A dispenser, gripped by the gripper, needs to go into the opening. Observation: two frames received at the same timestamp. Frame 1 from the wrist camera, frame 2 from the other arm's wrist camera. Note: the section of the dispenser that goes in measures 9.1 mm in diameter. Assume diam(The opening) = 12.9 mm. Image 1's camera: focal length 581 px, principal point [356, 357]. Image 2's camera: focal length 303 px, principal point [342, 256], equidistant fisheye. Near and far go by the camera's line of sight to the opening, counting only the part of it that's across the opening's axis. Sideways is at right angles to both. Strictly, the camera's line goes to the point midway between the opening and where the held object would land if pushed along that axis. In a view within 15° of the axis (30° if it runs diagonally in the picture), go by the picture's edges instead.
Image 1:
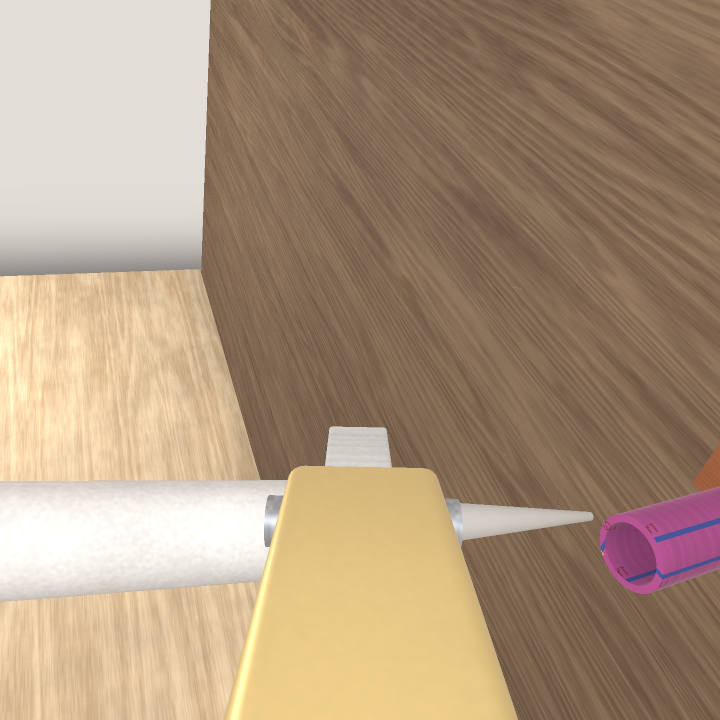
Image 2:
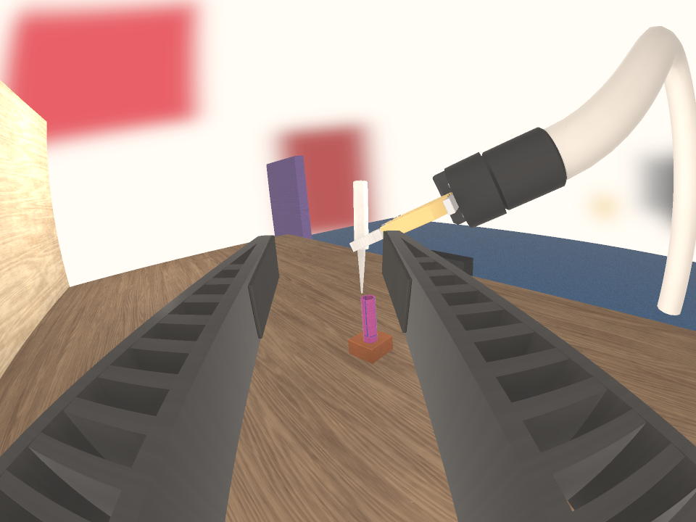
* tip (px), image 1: [590, 516]
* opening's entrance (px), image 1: [629, 553]
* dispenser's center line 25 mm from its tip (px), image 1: [498, 520]
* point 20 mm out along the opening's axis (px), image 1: [554, 576]
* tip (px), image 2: [361, 293]
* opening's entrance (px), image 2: [367, 297]
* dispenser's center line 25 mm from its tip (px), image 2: [361, 270]
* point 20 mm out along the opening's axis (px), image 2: [366, 280]
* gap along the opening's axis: 2.9 mm
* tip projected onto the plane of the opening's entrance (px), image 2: [362, 295]
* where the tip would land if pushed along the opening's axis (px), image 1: [600, 513]

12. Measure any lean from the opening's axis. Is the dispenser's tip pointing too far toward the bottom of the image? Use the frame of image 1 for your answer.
Yes

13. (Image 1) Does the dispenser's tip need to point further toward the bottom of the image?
No

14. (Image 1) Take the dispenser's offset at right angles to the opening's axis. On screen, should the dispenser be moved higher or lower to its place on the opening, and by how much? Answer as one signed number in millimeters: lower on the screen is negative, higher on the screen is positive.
-9.2 mm

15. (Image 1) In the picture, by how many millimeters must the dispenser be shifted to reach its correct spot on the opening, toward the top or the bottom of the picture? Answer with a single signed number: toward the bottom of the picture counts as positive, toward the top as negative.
+9.2 mm

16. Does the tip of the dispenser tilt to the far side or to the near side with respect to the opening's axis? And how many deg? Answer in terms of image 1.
7° to the far side

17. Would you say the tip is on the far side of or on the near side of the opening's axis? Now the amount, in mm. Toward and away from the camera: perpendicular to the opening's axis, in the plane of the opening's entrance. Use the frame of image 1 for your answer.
3.5 mm to the far side

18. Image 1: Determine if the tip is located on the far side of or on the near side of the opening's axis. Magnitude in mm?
3.5 mm to the far side
